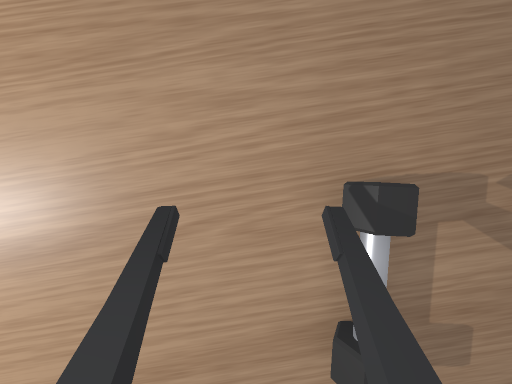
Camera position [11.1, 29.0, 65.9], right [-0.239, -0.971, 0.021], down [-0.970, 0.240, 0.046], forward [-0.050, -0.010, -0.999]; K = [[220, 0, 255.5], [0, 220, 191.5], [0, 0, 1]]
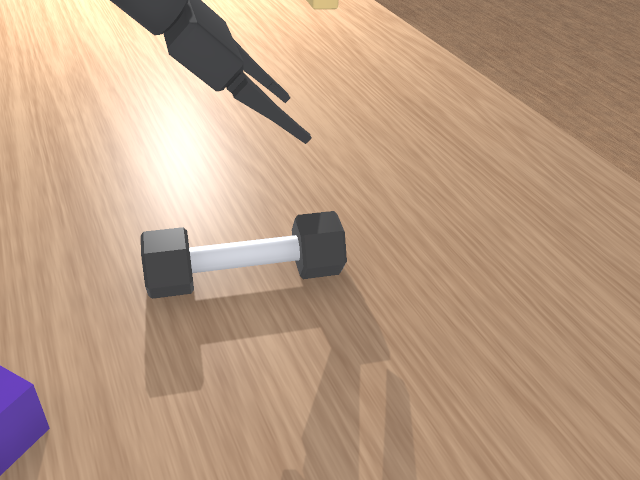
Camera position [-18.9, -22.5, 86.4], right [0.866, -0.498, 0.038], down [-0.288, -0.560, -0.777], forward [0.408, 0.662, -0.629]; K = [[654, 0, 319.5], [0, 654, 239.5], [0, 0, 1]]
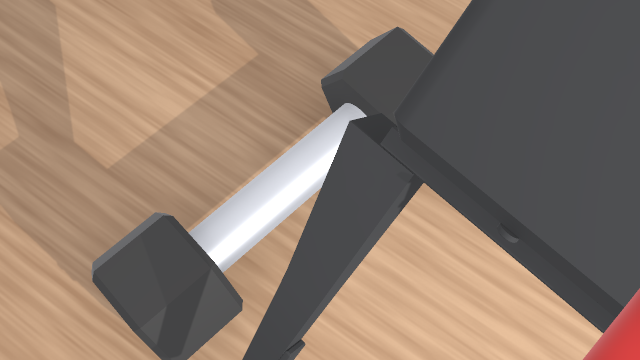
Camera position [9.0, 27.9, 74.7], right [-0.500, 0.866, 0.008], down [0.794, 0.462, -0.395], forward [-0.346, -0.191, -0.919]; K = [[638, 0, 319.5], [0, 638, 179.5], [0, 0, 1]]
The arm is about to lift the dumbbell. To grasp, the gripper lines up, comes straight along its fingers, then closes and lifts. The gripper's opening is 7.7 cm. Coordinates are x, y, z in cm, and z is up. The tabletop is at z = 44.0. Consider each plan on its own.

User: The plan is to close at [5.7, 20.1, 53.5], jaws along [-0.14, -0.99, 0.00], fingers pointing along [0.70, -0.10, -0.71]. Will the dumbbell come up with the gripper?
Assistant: No

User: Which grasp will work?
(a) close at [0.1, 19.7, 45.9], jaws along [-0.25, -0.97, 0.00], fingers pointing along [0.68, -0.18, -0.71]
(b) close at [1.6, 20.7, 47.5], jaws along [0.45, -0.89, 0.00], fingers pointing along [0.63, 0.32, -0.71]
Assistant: (a)

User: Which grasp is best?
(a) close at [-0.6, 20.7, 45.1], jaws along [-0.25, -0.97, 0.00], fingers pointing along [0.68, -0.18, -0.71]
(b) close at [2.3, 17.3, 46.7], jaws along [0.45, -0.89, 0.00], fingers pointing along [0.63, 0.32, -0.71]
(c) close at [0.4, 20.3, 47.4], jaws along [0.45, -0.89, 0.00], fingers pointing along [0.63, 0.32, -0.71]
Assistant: (a)
